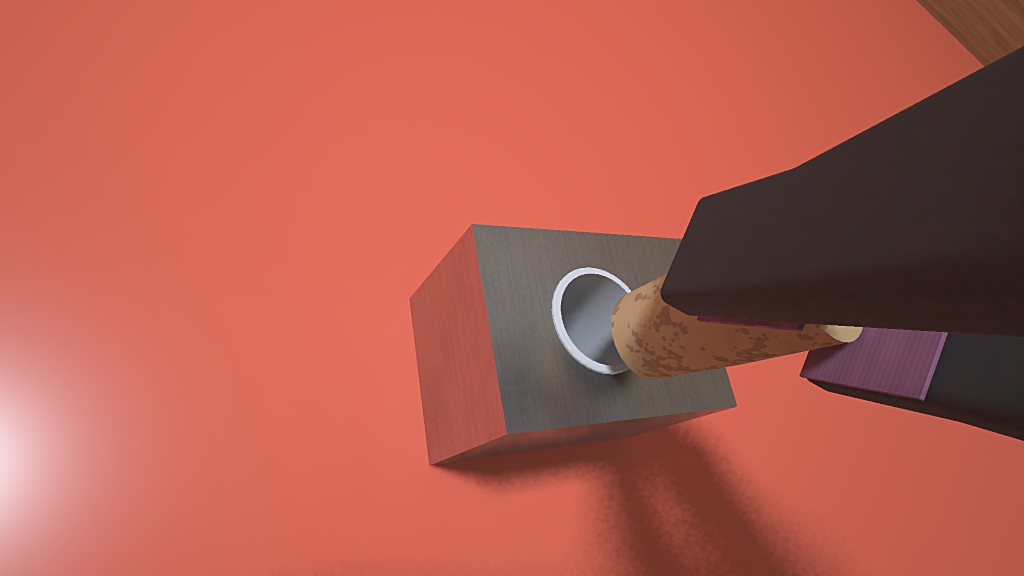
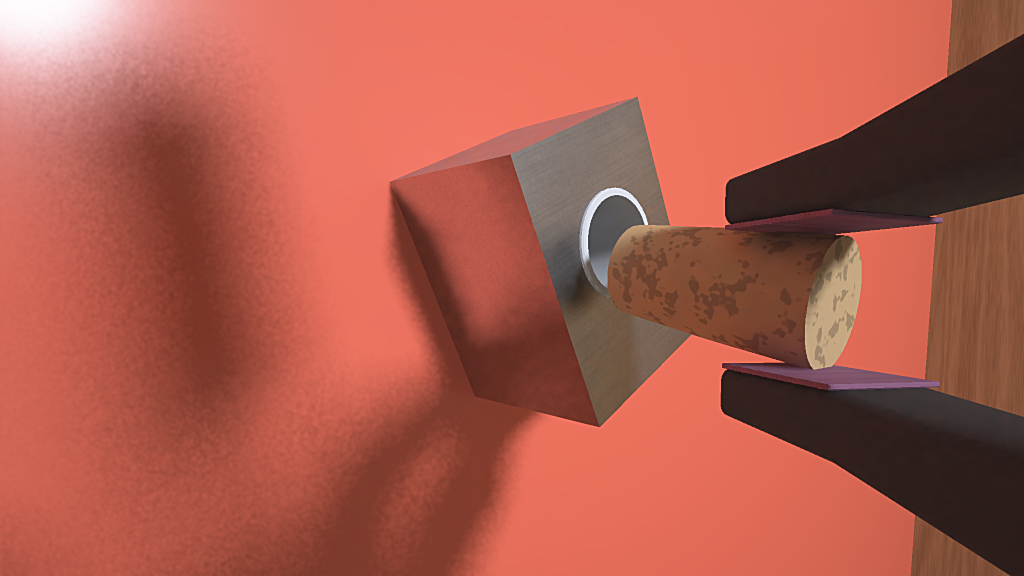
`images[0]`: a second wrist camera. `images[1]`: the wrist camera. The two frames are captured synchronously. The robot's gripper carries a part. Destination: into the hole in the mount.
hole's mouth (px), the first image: (602, 318)
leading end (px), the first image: (643, 335)
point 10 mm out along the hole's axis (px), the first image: (626, 304)
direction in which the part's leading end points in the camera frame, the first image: [-0.57, 0.32, 0.76]
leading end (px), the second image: (635, 269)
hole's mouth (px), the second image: (619, 243)
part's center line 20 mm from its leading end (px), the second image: (712, 282)
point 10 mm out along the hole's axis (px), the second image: (652, 242)
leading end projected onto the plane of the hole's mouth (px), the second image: (606, 269)
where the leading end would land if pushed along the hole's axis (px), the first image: (621, 346)

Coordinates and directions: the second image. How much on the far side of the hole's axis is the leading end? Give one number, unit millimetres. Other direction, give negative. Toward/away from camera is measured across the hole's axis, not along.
-6

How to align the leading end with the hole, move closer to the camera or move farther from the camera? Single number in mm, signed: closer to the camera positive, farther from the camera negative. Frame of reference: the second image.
-6

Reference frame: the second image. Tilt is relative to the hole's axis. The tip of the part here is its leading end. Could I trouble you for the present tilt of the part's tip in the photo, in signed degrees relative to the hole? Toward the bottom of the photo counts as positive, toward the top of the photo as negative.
-8.7°

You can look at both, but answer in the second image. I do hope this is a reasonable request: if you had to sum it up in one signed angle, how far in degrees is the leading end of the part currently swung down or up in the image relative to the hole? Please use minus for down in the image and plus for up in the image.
+8.7°

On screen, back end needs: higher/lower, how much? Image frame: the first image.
Higher, 6.3°
